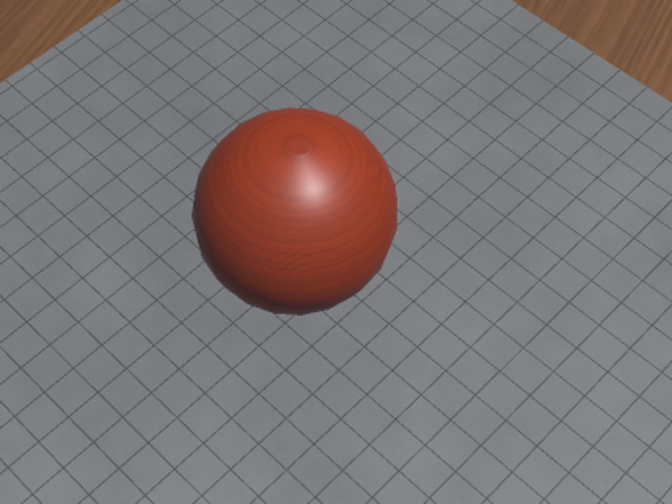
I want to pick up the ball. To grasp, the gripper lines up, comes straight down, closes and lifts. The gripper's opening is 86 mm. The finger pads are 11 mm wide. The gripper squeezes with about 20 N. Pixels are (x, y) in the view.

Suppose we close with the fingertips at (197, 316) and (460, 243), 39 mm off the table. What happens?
It slips out as the fingers close.
